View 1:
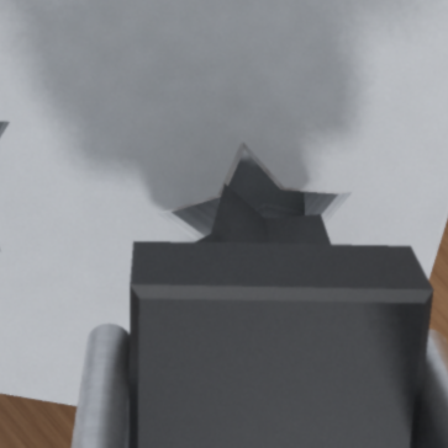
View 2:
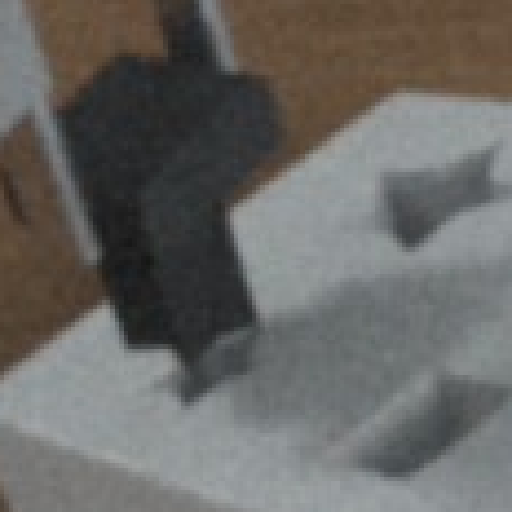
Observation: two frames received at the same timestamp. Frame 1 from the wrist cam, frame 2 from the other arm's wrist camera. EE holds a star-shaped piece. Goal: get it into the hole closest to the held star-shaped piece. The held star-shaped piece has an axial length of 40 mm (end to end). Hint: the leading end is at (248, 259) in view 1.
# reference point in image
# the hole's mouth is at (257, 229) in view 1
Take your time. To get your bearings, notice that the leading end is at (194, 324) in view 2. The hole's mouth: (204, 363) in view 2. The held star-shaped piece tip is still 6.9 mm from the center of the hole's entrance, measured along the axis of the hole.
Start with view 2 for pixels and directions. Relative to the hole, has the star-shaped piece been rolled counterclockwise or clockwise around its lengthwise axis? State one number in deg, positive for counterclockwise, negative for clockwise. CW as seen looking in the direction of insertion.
7
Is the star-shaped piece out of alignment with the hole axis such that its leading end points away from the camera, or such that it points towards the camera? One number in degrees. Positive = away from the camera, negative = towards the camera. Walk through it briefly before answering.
Leading end at (194, 324)
30 mm back along its center line: (145, 173)
If it were straight, that would be at (134, 160)
The difference has a component of 13.0 px towards the camera
At about 2.39 px/mm, that's 13.0 / 2.39 = 5.4 mm
Its tail end leans asin(5.4 / 30) = 10° that way, so its leading end points away from the camera
So: 10
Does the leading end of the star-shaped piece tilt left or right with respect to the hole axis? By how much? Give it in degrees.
2 degrees left
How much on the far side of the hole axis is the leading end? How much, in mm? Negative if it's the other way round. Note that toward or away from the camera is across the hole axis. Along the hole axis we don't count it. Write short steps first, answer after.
View 2: leading end at (194, 324), hole at (204, 363)
View 1: leading end at (248, 259), hole at (257, 229)
Let g be the gap along the axis, d the offset away from view 2's camera, and s the offset to the right in view 2
s ≈ 0.5 mm
In view 2 it looks 6.7 mm out along the axis: 0.89 g + 0.45 d = 6.7
In view 1 it looks -1.1 mm across the axis (right is positive): -0.63 d - 0.78 s = -1.1
Solving: g = 7.0 mm, d = 1.1 mm
So: 1.1
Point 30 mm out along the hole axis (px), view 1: (252, 364)
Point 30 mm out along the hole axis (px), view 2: (146, 203)
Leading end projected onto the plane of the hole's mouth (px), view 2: (206, 359)
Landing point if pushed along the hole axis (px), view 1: (249, 232)
